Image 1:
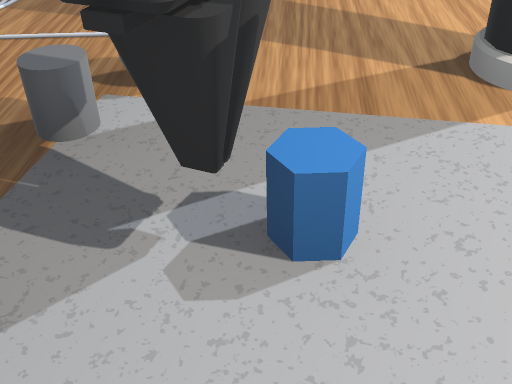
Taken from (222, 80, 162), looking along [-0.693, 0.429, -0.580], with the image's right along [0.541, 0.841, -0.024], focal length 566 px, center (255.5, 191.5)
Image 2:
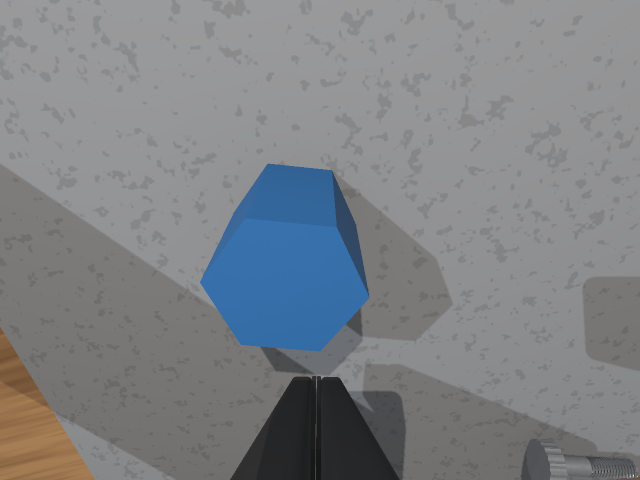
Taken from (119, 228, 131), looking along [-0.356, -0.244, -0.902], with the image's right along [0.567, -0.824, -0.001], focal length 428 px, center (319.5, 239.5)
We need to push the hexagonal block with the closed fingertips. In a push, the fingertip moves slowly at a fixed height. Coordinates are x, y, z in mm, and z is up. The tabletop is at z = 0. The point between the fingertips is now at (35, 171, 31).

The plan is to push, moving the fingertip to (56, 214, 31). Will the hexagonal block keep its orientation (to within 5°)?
No.

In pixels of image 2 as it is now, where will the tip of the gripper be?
(230, 278)

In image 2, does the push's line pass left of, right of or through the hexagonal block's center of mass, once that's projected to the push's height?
Left of it
